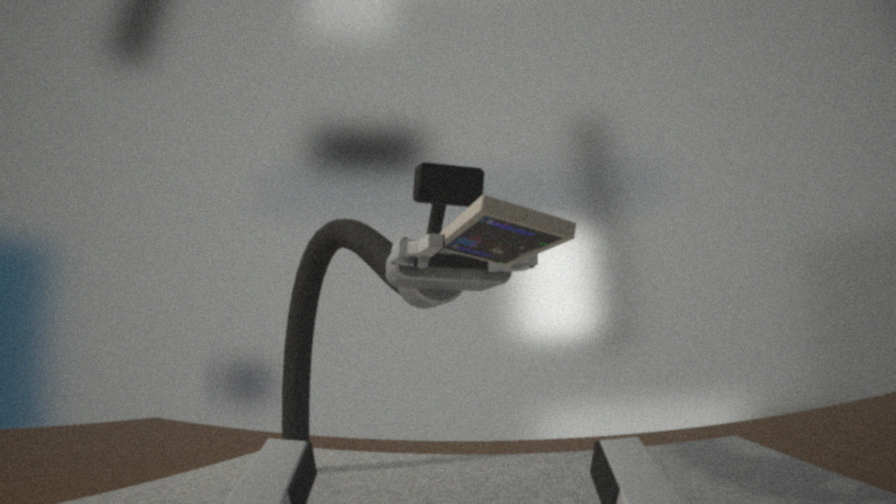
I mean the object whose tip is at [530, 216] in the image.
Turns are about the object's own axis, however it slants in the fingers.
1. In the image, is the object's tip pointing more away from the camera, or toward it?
toward

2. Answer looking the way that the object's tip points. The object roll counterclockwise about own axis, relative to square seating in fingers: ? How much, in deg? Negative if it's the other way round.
10.8
